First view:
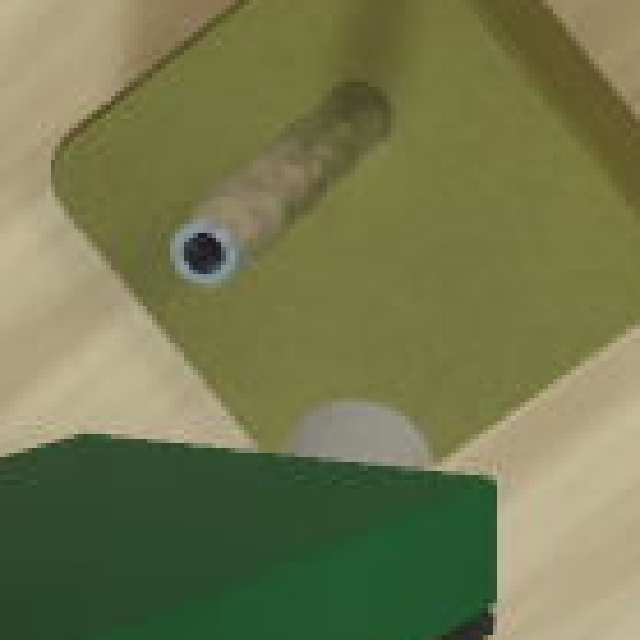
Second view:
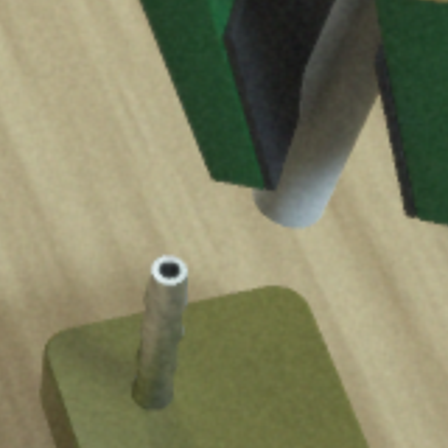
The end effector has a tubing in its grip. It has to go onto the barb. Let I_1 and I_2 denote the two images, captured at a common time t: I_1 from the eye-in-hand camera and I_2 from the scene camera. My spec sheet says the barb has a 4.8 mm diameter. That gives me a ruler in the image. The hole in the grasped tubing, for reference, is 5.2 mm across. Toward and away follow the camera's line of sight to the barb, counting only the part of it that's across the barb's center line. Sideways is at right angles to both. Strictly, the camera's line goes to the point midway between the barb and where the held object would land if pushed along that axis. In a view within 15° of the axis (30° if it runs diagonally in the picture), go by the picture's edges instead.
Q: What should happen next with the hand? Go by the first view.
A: Swing the tubing's back end 12° to the left, pivoting on its leading end. Move the tubing 13.6 mm to the left. Then push it straight on.
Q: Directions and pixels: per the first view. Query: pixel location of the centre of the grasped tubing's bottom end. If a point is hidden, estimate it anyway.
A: (359, 460)
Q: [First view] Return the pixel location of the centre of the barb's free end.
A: (203, 253)
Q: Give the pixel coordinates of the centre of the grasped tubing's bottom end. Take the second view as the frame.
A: (287, 201)
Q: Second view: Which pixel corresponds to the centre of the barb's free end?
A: (169, 270)
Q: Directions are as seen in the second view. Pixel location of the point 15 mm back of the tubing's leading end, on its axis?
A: (330, 107)
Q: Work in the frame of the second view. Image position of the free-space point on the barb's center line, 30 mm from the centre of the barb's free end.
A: (194, 91)
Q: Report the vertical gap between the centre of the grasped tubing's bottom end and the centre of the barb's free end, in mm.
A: 4.7
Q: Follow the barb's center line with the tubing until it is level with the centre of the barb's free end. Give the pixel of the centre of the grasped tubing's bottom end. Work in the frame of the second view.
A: (282, 228)
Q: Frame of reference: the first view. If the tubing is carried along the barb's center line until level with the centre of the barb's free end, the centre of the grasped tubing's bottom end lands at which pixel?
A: (389, 421)
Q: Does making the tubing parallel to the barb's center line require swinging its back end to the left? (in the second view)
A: yes
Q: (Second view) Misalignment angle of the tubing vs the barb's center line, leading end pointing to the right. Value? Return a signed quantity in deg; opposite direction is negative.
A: -10
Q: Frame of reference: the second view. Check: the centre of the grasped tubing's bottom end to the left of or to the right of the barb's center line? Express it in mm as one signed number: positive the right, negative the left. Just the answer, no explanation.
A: 11.0
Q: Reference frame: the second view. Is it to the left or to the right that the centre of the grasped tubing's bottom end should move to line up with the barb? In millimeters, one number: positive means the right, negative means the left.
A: -11.0
